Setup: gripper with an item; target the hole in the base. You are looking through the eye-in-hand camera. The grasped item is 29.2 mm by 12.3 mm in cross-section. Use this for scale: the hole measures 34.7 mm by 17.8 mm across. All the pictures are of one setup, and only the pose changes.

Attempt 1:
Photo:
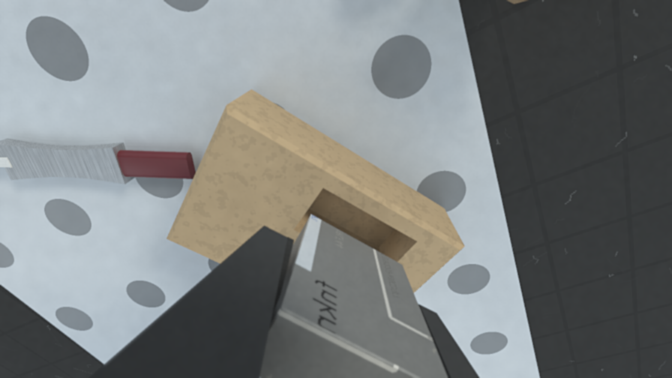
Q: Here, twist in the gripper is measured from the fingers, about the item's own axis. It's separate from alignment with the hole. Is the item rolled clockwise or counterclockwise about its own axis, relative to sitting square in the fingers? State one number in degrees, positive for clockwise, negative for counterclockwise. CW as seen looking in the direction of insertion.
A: -2
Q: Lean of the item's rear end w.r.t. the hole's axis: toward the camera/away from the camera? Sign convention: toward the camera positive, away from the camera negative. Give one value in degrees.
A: 14
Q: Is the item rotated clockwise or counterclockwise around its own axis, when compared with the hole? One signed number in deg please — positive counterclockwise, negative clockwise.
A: 3
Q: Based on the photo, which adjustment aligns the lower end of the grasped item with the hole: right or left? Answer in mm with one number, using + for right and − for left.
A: 3.0
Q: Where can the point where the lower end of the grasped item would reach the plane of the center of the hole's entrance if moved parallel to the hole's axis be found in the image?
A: (346, 233)

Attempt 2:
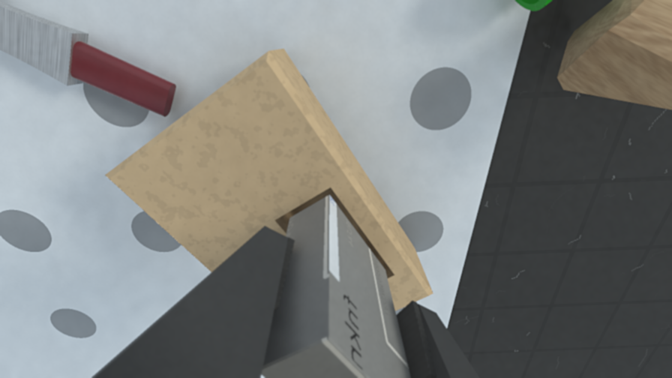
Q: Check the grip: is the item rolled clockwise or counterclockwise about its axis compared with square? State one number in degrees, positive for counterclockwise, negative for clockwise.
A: -25
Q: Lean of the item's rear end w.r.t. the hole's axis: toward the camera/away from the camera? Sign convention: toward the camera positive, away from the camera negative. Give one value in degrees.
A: 0
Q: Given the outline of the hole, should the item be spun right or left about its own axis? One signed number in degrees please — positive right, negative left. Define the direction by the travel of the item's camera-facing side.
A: 0
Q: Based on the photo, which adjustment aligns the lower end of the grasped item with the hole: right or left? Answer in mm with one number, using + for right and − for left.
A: -0.6
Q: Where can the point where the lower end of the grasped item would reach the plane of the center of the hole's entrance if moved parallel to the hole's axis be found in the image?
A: (339, 242)

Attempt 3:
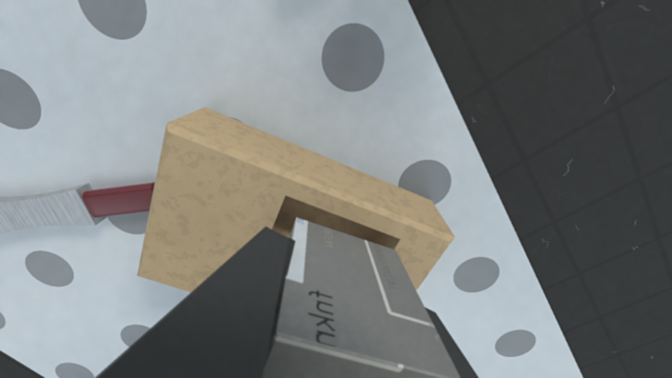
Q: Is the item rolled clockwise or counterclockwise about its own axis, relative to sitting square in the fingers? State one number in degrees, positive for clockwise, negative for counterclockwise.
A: -11
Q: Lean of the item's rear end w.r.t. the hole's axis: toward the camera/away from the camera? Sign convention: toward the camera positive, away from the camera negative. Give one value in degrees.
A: 8
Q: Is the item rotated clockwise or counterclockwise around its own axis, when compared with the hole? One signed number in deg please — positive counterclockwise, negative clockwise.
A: 2
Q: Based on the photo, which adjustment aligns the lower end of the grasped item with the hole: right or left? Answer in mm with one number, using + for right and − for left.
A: -2.0
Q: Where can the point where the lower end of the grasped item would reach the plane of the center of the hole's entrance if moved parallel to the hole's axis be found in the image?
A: (339, 245)

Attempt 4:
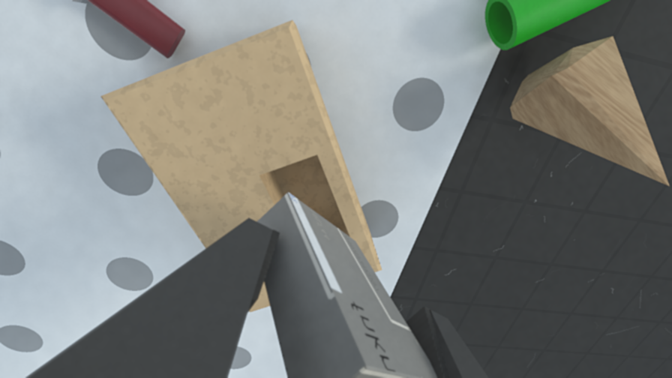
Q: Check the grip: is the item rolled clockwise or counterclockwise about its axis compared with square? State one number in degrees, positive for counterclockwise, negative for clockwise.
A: -17
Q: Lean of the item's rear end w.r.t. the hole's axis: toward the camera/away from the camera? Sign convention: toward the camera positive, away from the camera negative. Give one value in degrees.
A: -9
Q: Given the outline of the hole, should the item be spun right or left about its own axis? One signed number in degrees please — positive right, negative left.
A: 21
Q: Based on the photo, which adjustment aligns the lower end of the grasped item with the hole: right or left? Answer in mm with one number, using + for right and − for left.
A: 0.4
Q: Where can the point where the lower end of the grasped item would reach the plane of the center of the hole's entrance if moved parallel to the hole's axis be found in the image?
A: (308, 207)

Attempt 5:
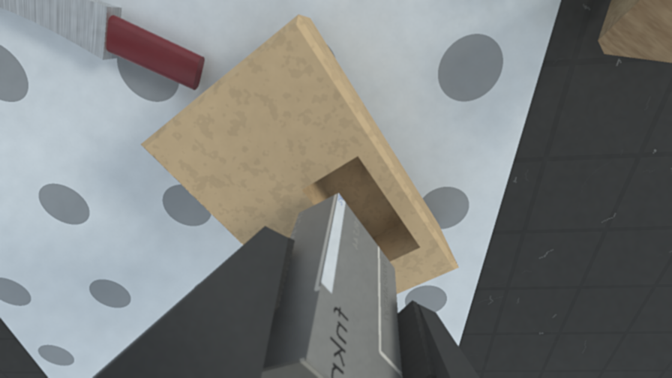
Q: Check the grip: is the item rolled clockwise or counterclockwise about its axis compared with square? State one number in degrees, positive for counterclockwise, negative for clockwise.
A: -24
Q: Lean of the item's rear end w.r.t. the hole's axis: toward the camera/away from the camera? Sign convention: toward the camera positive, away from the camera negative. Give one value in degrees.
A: -4
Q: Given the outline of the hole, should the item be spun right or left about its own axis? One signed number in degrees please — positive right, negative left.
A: -1
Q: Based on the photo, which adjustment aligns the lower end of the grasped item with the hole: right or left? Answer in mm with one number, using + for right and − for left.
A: 4.4
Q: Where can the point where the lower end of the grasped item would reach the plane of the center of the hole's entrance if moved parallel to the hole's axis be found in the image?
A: (349, 229)

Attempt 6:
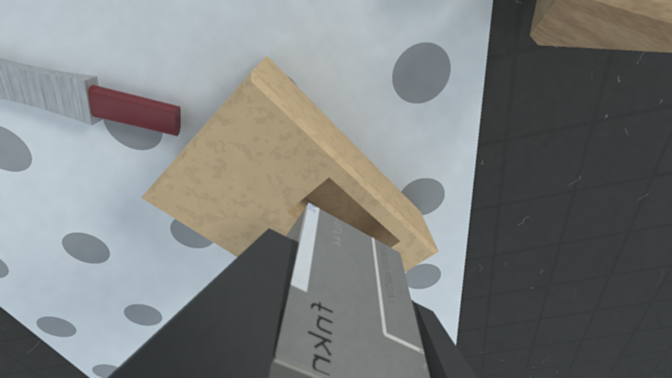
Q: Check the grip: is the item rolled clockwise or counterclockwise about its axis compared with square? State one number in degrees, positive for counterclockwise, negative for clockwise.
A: 0
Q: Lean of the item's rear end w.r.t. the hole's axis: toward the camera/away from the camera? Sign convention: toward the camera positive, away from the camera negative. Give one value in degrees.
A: 5
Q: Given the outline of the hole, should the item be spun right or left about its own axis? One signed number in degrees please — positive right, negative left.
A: 15
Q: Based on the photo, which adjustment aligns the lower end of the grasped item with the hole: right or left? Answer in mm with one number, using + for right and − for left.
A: 1.2
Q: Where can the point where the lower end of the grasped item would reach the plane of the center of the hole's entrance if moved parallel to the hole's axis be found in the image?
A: (341, 214)

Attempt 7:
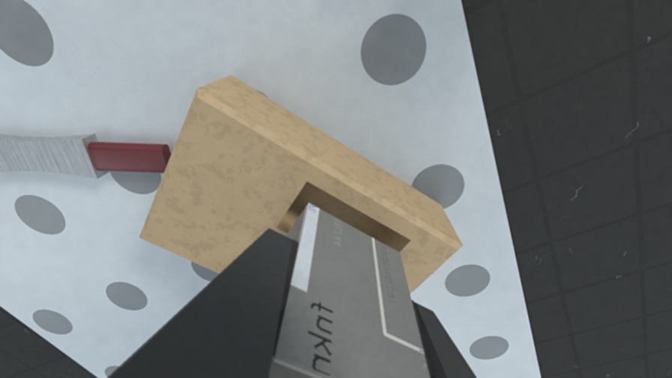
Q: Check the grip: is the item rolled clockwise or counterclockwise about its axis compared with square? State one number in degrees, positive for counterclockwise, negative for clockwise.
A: 0
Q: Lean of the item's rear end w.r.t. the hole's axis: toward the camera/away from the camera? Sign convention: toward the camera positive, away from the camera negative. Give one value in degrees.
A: 0
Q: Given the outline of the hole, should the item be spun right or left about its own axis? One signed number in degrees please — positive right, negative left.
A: 0
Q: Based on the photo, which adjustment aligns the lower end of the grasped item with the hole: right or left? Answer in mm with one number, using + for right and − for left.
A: 0.0
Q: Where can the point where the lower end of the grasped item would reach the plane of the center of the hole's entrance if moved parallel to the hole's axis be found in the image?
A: (343, 233)

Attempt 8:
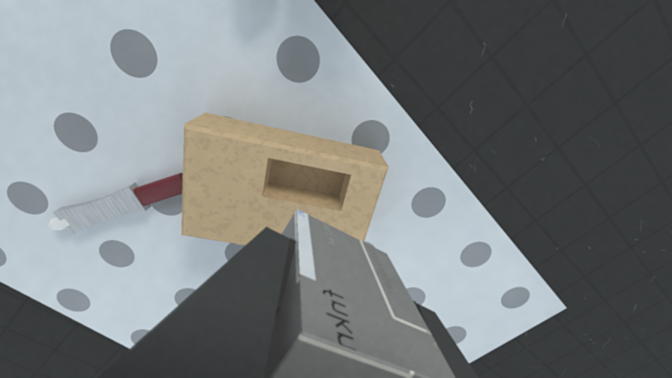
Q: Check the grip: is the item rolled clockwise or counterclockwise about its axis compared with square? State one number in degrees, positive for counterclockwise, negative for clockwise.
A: 0
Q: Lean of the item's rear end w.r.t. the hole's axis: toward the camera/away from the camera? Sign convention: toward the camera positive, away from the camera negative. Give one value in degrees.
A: 5
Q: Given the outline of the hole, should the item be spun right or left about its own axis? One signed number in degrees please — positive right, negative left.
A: -19
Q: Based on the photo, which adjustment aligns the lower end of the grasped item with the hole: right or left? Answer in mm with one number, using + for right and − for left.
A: -9.5
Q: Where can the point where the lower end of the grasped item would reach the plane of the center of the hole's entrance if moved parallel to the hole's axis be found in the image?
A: (329, 181)
